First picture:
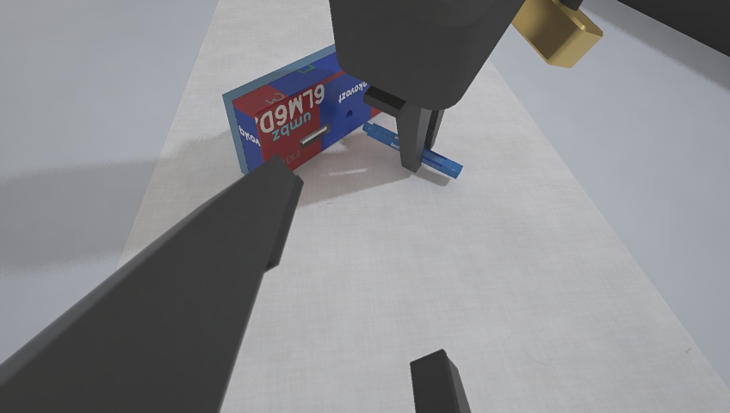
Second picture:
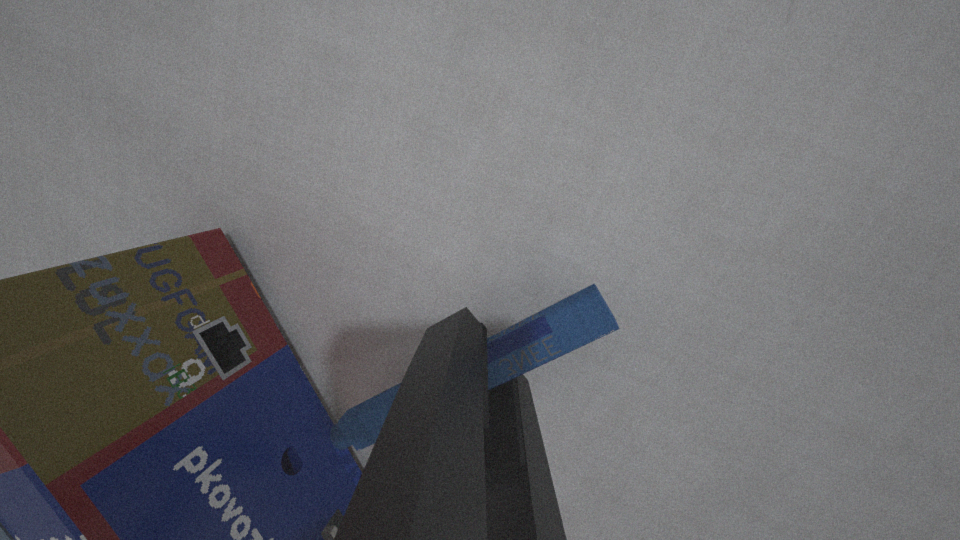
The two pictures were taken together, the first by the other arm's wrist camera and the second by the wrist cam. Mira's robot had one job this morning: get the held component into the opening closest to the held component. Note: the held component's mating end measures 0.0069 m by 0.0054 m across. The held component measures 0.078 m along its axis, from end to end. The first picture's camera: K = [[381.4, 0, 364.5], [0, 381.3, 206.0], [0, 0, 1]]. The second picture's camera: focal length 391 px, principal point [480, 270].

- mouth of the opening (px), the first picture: [349, 114]
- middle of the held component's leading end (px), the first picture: [364, 126]
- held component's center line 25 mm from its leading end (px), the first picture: [393, 140]
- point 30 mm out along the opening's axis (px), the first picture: [380, 130]
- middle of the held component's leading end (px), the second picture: [339, 436]
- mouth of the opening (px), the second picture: [292, 460]
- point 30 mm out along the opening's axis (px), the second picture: [380, 440]
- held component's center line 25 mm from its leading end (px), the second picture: [412, 400]
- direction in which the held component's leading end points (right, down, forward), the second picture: [-0.83, 0.48, 0.28]
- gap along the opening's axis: 14.4 mm
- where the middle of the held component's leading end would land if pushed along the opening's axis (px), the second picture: [301, 445]
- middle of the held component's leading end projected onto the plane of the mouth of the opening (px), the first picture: [350, 118]
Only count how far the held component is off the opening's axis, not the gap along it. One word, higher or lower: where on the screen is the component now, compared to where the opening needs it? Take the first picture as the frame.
lower
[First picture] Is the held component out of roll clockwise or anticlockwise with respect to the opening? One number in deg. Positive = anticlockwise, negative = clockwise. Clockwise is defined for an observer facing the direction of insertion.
0
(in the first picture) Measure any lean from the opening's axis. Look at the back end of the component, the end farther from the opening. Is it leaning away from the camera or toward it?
Away
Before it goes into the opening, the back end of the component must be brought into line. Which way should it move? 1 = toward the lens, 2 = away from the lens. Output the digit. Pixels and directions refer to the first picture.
1
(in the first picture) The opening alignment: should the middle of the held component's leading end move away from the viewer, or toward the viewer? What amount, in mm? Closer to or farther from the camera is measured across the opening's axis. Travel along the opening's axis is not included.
toward, 3.6 mm
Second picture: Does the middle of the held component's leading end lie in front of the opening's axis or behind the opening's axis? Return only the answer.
behind
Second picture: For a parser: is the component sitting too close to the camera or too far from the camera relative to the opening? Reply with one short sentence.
It is too far from the camera.
